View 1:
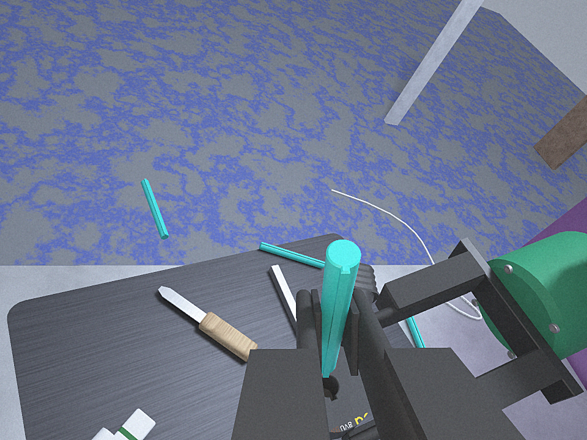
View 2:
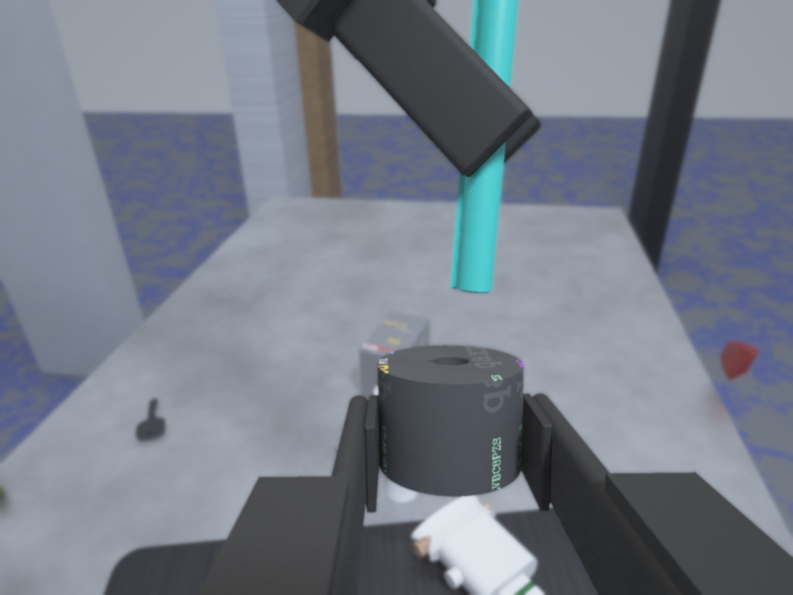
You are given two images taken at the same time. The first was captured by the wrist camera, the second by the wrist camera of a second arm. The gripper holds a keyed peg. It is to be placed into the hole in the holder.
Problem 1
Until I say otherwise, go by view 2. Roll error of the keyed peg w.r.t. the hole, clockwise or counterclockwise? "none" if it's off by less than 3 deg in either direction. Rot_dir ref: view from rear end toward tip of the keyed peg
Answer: Clockwise

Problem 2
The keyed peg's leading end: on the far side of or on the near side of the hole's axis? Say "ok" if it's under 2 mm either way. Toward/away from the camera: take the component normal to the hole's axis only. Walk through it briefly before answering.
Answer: View 2: tip at [474, 291], hole at [451, 360]
View 1: tip at [324, 363], hole at [328, 386]
Let g be the gap along the axis, d the offset away from view 2's camera, and s the offset to the right in view 2
s ≈ 5.7 mm
In view 2 it looks 17.6 mm out along the axis: 0.97 g + 0.26 d - 0.01 s = 17.6
In view 1 it looks -4.8 mm across the axis (right is positive): -0.74 d - 0.67 s = -4.8
Solving: g = 17.8 mm, d = 1.3 mm
Final answer: ok

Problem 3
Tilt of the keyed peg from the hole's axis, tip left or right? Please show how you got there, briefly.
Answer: Tip at [474, 291]
50 mm back along its center line: [491, 86]
If it were straight, that would be at [476, 85]
The difference has a component of 15.8 px right
At about 4.19 px/mm, that's 15.8 / 4.19 = 3.8 mm
Its rear end leans asin(3.8 / 50) = 4° that way, so its tip points left
Final answer: Left

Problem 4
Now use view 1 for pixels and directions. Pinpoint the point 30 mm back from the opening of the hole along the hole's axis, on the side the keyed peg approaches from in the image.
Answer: [335, 368]

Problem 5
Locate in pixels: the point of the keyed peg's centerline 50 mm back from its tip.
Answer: [334, 309]

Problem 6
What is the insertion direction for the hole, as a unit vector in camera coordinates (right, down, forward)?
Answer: [-0.03, 0.56, 0.83]

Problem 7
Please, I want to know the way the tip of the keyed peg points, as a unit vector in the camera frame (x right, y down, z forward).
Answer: [0.00, 0.62, 0.79]

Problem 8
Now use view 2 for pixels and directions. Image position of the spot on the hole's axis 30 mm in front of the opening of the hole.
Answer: [451, 243]

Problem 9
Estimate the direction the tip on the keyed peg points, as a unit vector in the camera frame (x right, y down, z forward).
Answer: [-0.06, 0.99, 0.15]

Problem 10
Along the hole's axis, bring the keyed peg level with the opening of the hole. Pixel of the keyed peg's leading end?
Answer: [473, 359]

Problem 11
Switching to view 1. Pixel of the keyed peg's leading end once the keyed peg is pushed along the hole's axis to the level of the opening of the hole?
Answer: [321, 374]

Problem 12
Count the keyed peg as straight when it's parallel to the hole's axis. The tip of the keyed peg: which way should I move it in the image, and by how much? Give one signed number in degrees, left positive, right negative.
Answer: 2°

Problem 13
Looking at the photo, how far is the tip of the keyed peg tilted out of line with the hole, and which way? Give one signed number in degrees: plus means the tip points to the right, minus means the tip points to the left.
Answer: 2°
